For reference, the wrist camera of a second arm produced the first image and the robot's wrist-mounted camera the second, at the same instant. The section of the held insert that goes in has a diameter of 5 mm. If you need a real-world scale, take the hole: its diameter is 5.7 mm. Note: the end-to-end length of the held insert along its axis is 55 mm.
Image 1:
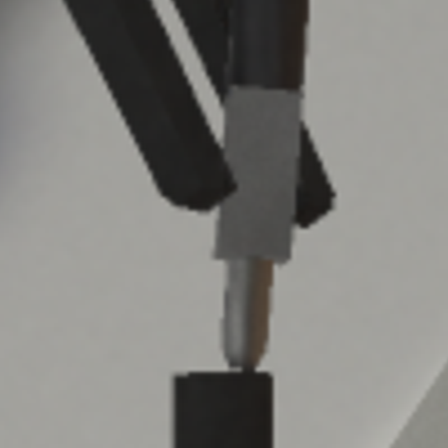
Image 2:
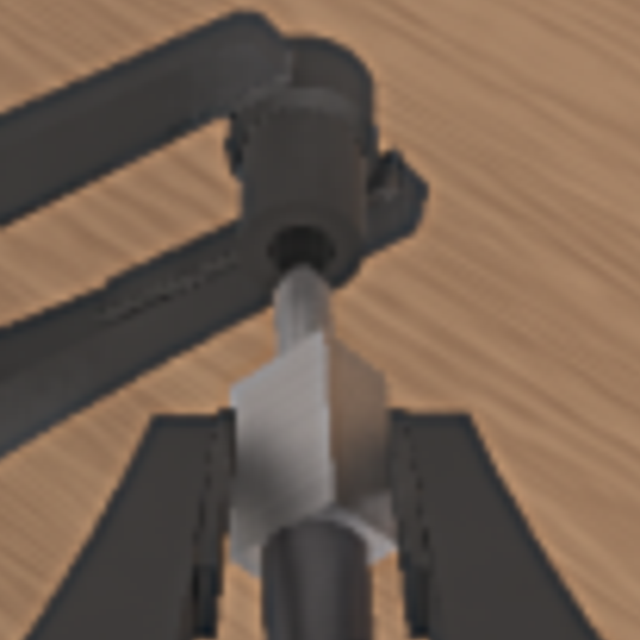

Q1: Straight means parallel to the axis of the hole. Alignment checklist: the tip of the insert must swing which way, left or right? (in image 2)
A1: right

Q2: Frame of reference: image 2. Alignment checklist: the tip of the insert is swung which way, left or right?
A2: left

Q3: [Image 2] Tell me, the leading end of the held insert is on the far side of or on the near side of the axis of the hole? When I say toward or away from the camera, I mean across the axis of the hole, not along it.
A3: Far side

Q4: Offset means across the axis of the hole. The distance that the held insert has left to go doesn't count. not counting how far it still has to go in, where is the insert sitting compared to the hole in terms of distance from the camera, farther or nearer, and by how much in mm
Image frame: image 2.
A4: farther, 2.7 mm

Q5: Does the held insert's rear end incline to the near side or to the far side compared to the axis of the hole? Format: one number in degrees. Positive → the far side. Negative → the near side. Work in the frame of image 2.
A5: 5

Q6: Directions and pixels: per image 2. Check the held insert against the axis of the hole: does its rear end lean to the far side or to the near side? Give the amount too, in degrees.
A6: 5° to the far side
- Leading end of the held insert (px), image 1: (242, 370)
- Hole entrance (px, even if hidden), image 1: (222, 374)
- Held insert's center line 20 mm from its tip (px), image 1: (256, 185)
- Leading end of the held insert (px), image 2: (302, 277)
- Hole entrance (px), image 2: (301, 251)
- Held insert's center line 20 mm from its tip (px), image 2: (310, 457)
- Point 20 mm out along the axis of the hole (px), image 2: (300, 414)
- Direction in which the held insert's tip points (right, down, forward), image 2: [-0.05, -0.73, 0.68]
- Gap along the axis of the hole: 0.3 mm
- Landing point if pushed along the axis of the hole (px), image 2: (302, 275)
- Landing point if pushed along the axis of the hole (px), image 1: (242, 373)

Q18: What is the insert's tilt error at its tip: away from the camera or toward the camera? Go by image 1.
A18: The tip is off by 2° away from the camera.

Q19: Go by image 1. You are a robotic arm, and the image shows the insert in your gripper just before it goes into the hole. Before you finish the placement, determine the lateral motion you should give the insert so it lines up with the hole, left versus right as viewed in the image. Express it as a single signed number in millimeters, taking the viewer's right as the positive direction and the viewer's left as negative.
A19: -2.1 mm

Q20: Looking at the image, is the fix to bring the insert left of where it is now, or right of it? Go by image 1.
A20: The fix is to bring it left.
